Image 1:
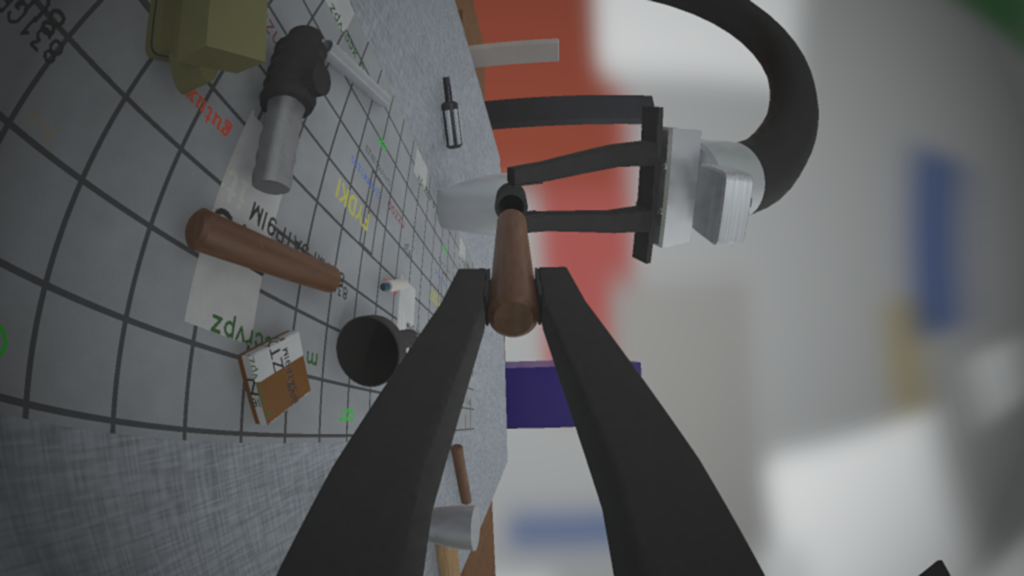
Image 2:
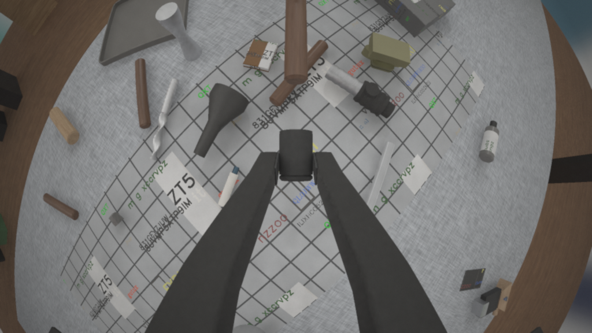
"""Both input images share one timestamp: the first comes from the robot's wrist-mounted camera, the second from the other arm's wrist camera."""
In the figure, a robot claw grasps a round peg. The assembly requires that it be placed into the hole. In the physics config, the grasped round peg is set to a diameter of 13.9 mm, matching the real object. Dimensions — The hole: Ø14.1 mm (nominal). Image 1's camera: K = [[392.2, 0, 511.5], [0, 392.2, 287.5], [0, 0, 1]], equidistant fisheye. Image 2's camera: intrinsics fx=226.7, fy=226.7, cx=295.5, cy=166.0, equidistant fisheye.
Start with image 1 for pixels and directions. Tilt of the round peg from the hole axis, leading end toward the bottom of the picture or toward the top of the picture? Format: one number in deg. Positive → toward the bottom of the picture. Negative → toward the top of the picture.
0
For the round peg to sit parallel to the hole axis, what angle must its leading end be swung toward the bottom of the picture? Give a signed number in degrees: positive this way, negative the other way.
0
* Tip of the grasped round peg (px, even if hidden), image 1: (511, 222)
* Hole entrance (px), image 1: (511, 207)
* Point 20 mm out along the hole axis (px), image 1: (511, 216)
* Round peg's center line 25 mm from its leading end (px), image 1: (511, 238)
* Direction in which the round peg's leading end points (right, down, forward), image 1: [-0.01, -0.44, 0.90]
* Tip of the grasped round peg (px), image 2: (295, 81)
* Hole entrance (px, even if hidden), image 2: (295, 131)
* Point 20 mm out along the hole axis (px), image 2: (295, 97)
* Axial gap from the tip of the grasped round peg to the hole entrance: 29.8 mm
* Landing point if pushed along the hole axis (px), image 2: (295, 131)
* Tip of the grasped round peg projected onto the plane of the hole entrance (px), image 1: (511, 207)
